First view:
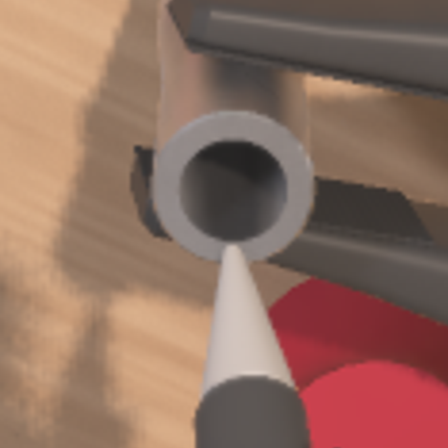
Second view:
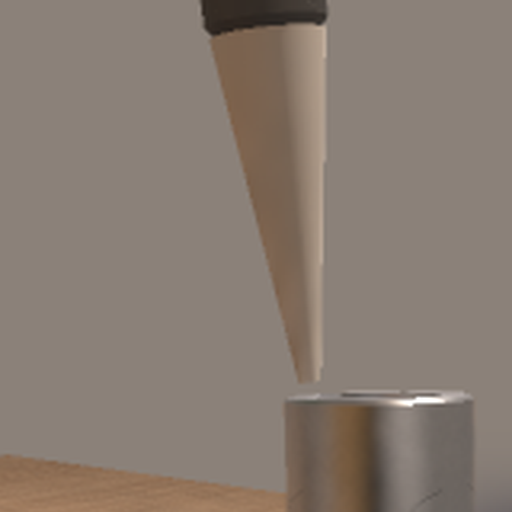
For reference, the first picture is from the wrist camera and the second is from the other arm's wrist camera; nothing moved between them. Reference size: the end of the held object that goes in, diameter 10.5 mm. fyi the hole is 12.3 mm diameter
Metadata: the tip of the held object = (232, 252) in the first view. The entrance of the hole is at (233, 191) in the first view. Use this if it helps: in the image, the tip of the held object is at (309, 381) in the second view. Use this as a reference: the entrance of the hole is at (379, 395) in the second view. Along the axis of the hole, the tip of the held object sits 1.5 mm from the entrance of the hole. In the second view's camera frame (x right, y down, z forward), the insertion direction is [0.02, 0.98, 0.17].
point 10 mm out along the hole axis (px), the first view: (233, 227)
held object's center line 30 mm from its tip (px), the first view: (249, 407)
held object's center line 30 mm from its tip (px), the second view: (269, 49)
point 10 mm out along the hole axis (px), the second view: (377, 290)
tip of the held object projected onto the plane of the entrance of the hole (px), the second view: (310, 397)
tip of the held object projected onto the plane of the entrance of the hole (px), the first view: (232, 247)

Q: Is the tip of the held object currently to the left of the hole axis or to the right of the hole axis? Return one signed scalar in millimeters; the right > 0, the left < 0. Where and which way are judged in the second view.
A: -7

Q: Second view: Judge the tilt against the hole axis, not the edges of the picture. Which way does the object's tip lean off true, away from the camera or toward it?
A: Away

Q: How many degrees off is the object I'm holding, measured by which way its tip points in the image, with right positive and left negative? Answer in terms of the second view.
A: 5°

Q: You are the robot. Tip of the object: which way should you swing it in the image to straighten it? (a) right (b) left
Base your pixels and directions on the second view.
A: b

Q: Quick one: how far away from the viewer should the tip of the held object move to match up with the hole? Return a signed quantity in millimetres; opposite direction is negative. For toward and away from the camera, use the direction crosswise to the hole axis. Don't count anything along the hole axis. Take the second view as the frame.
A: 1

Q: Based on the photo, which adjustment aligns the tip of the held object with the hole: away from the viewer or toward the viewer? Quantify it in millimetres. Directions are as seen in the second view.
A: away, 1 mm
